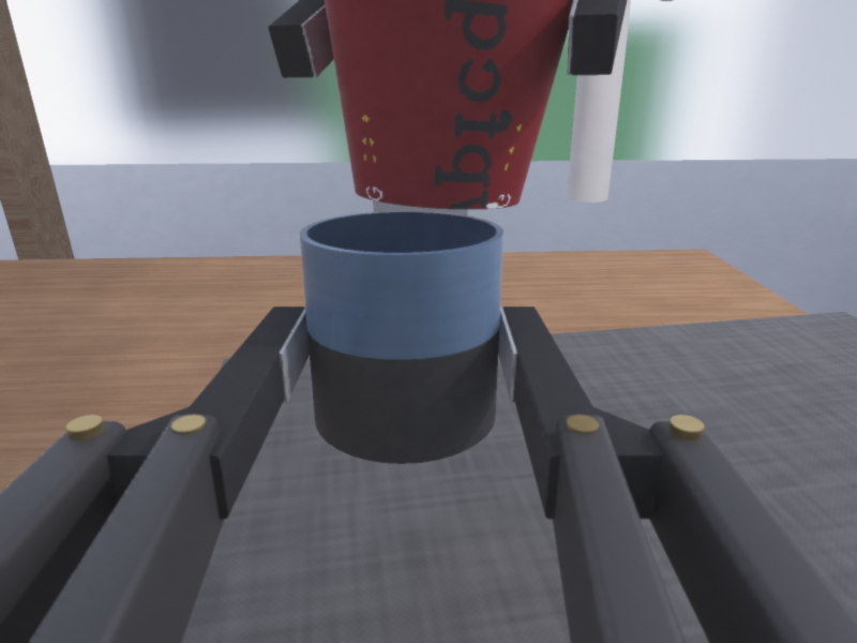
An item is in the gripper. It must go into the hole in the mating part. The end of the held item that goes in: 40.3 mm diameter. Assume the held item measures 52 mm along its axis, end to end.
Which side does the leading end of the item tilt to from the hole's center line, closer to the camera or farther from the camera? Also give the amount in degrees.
closer, 1°
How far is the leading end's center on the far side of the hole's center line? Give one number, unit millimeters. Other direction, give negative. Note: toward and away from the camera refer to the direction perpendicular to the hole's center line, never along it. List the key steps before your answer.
Leading end at (437, 195), hole at (402, 229)
Gap along the axis ≈ 5.3 mm
Pushed straight in, it lands at (437, 216)
Its miss has a component of 12.5 px farther from the camera
Scale that way ≈ 0.85 px/mm
Offset = 12.5 / 0.85 = 14.7 mm
Answer: 14.7
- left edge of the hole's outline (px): (308, 229)
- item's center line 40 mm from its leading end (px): (448, 13)
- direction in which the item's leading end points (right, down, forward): [-0.06, 0.94, 0.34]
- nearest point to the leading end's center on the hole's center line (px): (402, 206)
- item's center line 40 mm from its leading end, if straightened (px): (437, 13)
